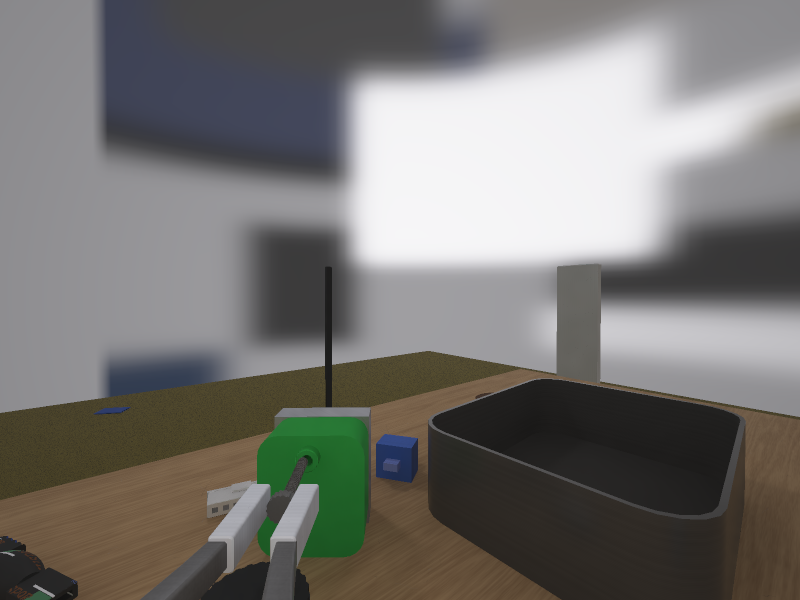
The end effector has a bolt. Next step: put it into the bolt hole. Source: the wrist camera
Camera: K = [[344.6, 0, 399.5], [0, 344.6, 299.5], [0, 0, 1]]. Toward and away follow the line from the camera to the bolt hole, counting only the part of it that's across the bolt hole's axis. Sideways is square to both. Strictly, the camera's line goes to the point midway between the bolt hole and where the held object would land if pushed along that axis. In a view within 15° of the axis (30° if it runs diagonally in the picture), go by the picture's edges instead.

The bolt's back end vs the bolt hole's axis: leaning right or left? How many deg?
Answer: Right, 2.6°

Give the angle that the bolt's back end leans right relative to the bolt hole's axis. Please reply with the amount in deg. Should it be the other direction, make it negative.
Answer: +2.6

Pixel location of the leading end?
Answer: (303, 461)

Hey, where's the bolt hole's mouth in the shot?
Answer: (306, 461)

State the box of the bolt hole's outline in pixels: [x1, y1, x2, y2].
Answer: [301, 456, 311, 466]

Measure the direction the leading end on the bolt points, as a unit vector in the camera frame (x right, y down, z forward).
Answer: [-0.05, -0.05, 1.00]

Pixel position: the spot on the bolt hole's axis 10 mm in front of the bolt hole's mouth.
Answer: (301, 471)

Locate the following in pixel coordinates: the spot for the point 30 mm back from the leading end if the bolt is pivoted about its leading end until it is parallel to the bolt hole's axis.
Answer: (283, 496)

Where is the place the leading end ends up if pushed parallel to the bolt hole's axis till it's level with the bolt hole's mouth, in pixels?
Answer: (303, 461)
